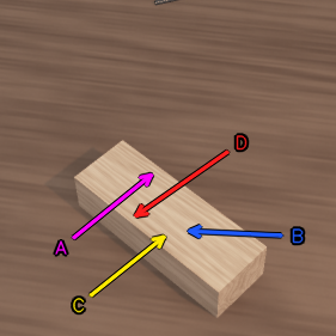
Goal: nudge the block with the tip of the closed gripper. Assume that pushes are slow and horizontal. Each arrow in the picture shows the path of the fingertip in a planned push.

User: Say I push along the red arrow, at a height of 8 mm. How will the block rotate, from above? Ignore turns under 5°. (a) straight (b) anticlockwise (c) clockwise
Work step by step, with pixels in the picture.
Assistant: The push goes from (227, 152) to (136, 215).
In the picture, it goes mostly left.
The center of mass is at (167, 225).
The push's line passes above the center of mass.
Pushing left, above the center of mass, turns it counterclockwise.
Answer: b
